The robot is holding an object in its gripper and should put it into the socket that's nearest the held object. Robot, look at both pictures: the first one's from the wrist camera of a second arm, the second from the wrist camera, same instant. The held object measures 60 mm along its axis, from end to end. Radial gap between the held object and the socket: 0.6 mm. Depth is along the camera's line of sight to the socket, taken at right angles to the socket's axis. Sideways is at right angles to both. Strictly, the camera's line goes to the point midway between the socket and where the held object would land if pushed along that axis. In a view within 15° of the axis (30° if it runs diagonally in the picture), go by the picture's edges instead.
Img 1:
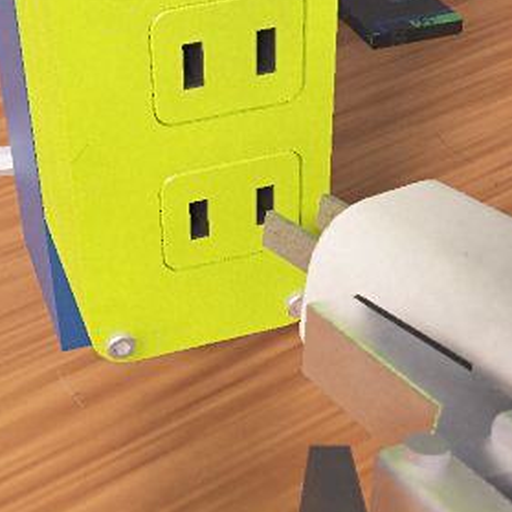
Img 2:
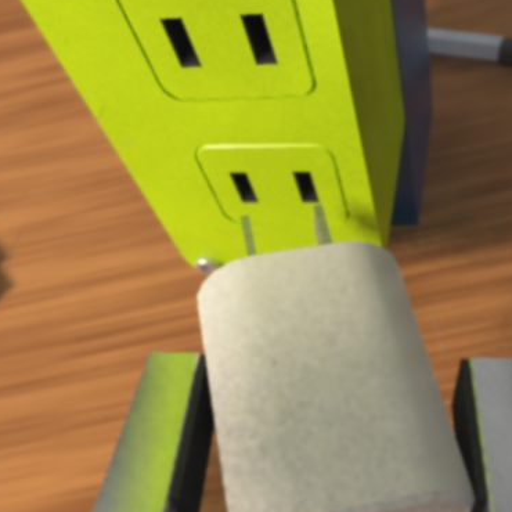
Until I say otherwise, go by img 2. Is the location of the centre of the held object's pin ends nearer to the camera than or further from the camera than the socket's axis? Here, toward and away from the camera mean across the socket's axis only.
nearer

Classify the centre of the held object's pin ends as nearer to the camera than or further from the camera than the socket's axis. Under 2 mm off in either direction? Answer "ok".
nearer

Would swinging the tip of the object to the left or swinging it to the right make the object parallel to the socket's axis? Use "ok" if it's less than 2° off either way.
right

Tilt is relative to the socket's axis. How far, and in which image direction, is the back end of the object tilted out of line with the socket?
18.8° to the right

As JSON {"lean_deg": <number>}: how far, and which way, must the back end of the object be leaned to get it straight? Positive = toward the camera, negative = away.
{"lean_deg": -9.8}

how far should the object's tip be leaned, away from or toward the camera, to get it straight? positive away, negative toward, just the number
-9.8°

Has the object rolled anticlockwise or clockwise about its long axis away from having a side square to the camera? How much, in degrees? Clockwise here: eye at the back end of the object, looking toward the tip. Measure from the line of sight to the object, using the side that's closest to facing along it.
clockwise, 4.8°

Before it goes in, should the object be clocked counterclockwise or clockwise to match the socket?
counterclockwise

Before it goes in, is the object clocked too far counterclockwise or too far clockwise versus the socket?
clockwise
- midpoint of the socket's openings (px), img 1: (232, 212)
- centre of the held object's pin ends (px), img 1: (293, 217)
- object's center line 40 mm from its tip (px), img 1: (487, 333)
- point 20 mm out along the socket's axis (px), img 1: (273, 276)
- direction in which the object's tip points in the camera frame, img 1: [-0.57, -0.42, 0.70]
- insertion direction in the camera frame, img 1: [-0.24, -0.55, 0.80]
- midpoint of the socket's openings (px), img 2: (275, 187)
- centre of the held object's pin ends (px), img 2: (282, 221)
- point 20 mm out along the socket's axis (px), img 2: (254, 271)
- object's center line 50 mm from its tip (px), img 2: (342, 479)
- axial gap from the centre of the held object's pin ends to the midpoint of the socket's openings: 14 mm
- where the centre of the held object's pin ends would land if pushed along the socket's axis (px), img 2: (296, 162)
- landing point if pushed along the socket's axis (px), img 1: (263, 175)
